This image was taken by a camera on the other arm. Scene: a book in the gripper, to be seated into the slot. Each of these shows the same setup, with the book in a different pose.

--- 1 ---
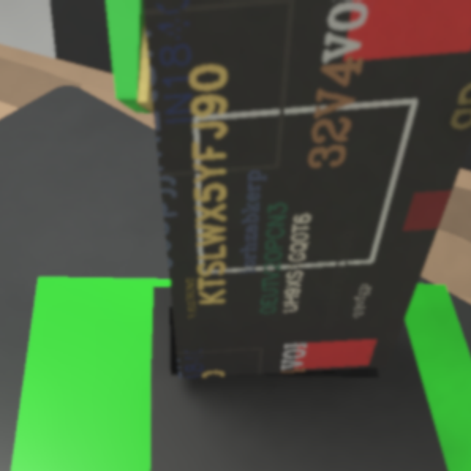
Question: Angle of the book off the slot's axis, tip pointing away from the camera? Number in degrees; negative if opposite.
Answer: 2

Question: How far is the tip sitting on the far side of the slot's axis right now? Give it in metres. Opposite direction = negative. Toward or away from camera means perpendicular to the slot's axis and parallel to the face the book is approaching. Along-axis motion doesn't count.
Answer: -0.0067

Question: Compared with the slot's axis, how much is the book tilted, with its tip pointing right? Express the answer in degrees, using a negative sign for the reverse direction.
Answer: 6

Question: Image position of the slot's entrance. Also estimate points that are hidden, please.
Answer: (270,340)

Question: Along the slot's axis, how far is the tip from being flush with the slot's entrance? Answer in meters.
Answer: 0.0078 m

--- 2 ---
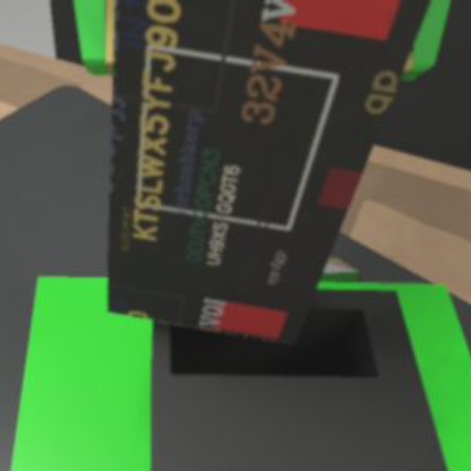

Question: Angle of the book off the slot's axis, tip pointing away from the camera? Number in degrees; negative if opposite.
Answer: -2

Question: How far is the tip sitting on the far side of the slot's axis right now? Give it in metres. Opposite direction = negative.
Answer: 0.0080

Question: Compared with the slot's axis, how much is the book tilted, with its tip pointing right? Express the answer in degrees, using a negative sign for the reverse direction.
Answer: -3

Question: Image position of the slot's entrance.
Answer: (270,340)

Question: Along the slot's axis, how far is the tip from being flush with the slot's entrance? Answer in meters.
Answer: 0.0020 m

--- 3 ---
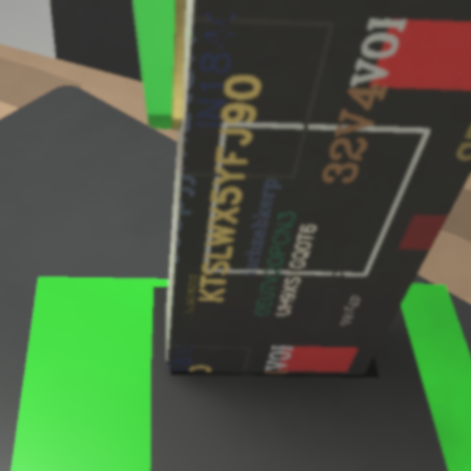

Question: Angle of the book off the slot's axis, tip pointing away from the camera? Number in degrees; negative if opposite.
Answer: 1

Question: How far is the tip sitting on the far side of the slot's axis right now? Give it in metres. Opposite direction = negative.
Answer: -0.0033

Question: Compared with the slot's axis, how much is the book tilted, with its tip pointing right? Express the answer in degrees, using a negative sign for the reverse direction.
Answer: 0

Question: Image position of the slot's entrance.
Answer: (270,340)

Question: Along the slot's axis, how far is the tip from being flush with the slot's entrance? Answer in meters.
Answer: 0.0013 m
